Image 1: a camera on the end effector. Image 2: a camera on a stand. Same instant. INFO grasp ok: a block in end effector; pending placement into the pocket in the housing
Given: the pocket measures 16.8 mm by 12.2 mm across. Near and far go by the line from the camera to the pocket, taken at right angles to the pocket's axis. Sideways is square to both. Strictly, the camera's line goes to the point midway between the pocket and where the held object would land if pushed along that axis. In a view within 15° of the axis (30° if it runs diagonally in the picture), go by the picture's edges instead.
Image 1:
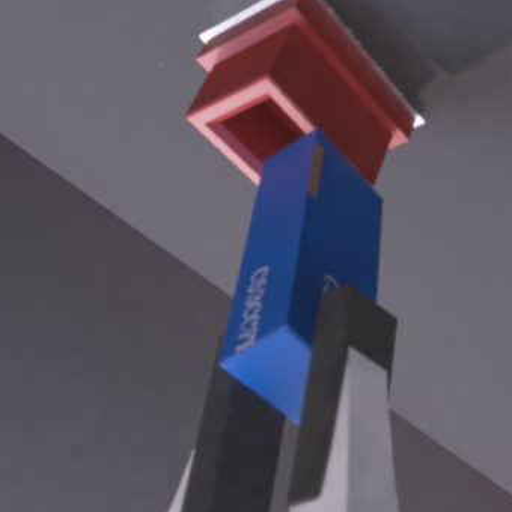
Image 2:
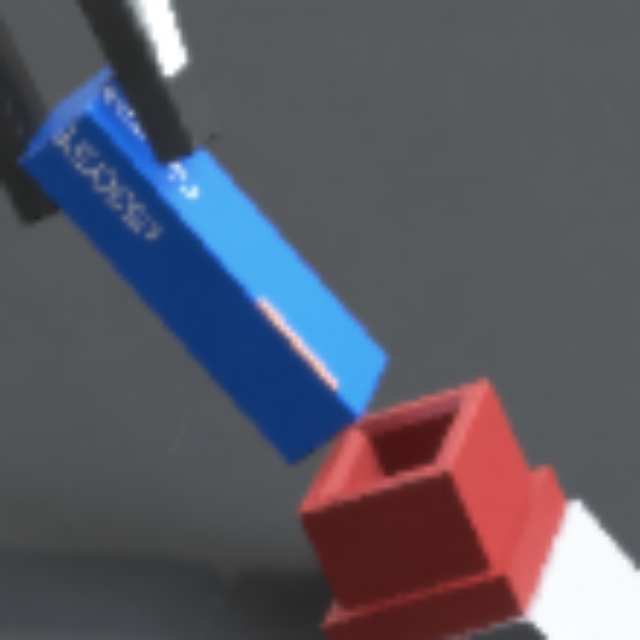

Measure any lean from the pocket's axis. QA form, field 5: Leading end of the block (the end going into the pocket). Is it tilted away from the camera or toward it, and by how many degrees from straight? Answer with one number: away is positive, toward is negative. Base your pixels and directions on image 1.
16°
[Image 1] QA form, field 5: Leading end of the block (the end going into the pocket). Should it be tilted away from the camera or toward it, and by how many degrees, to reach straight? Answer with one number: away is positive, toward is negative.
-16°
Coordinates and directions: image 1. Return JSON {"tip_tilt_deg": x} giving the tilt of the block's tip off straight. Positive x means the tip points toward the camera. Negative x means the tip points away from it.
{"tip_tilt_deg": -16}
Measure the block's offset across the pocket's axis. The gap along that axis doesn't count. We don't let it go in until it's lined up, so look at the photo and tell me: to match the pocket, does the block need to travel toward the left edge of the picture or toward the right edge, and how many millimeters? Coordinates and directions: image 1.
Toward the left edge, 7.7 mm
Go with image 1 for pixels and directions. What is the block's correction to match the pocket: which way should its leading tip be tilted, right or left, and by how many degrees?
Right, 7 degrees
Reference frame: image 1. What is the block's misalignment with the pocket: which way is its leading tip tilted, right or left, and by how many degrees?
Left, 7 degrees
